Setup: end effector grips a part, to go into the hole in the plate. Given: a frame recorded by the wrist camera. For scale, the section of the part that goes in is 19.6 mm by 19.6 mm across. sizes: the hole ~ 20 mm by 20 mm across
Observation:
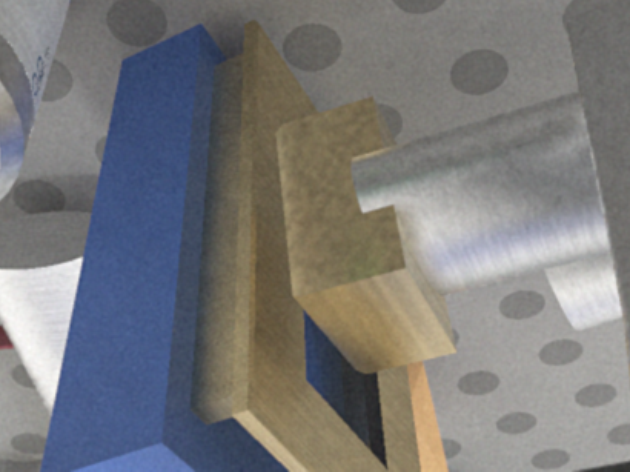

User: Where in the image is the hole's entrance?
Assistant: [343, 349]
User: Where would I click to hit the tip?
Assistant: [316, 252]
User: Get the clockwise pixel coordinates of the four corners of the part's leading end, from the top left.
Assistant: [275, 133], [334, 219], [355, 369], [292, 295]
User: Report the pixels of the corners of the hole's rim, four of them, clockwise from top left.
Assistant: [300, 232], [372, 325], [387, 470], [306, 380]
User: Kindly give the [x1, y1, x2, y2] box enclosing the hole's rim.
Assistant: [300, 232, 387, 470]
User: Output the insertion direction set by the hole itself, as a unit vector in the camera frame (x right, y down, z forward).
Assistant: [-0.88, 0.37, 0.29]
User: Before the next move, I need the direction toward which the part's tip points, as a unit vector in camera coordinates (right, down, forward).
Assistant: [-0.93, 0.29, 0.23]
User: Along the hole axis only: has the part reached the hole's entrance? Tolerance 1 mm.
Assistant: no
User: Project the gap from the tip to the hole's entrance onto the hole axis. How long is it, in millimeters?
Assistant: 4.5 mm
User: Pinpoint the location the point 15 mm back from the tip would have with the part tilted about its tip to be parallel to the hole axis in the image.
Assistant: [450, 203]
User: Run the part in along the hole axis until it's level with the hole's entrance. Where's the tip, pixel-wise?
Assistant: [278, 266]
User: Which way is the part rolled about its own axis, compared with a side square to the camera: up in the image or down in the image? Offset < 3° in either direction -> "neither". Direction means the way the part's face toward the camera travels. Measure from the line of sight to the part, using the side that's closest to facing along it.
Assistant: up
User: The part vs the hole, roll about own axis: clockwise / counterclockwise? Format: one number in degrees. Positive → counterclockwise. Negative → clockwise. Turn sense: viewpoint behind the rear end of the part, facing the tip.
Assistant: +12
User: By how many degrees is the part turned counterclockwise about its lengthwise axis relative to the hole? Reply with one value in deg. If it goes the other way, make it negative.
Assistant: +12
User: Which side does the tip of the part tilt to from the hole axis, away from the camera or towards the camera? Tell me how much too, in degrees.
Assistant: 5° towards
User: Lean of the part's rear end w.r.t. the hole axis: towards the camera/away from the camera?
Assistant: away
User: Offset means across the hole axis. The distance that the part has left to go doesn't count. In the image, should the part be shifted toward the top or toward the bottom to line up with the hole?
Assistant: Toward the bottom
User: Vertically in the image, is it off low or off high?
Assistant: High
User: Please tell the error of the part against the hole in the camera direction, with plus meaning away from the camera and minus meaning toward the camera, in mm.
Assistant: -11.6 mm
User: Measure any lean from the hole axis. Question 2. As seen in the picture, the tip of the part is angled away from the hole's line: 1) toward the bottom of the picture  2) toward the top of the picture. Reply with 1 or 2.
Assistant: 2
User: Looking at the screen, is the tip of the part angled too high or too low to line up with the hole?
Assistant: Too high
